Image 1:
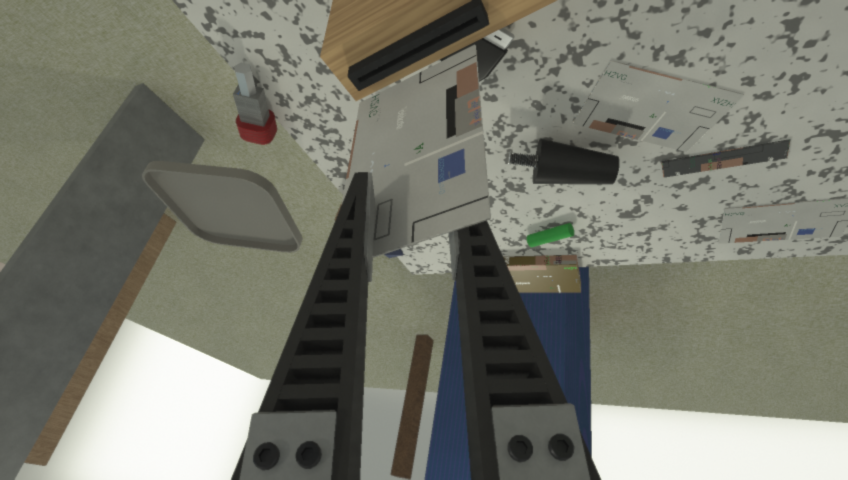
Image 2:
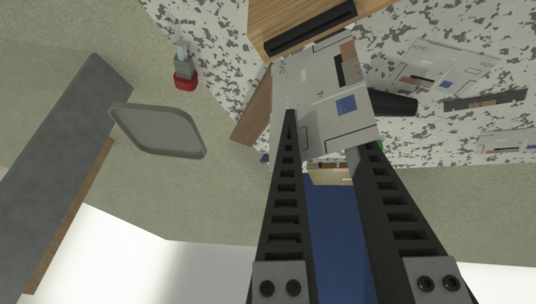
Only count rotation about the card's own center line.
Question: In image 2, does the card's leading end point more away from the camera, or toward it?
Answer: away

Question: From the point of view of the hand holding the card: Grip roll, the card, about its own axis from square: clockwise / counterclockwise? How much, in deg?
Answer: counterclockwise, 30.5°

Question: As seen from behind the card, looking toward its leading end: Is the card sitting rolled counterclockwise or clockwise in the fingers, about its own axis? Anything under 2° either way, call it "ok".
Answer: counterclockwise
